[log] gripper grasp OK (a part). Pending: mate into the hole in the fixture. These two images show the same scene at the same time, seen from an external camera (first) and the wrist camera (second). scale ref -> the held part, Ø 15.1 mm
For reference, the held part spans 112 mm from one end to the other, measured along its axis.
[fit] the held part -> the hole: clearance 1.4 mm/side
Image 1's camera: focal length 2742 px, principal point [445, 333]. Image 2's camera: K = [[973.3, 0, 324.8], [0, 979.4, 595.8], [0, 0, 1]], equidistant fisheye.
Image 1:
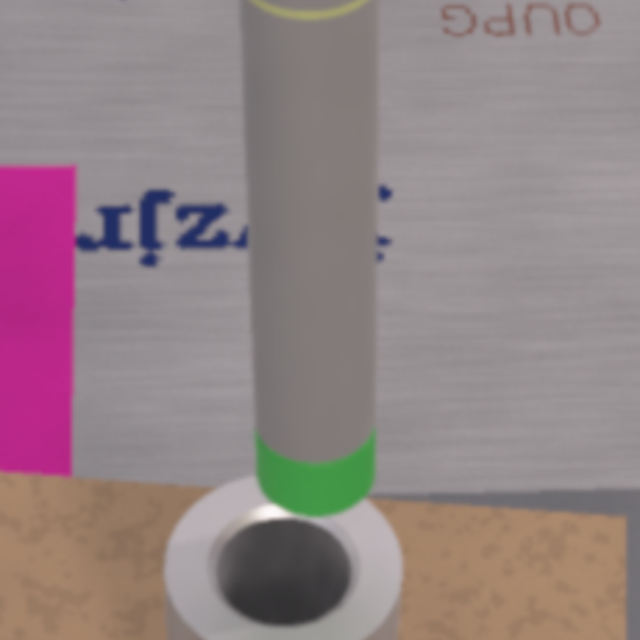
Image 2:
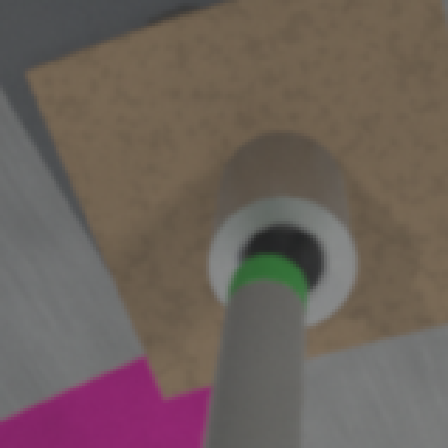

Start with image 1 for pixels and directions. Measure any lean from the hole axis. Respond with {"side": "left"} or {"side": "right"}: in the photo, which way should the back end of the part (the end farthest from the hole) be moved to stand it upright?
{"side": "right"}

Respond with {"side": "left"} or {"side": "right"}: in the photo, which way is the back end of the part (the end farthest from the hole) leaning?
{"side": "left"}

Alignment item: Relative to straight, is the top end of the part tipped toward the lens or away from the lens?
The top end is tipped 3° away from the lens.

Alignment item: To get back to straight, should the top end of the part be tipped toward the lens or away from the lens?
The top end should be tipped 3° toward the lens.

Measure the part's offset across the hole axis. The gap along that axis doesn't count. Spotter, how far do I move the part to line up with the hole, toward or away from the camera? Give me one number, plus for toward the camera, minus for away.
+2 mm

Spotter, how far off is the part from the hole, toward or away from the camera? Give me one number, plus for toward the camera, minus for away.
-2 mm

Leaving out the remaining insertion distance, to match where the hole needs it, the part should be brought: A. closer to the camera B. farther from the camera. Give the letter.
A

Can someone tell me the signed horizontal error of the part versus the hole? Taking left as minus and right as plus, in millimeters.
+4 mm
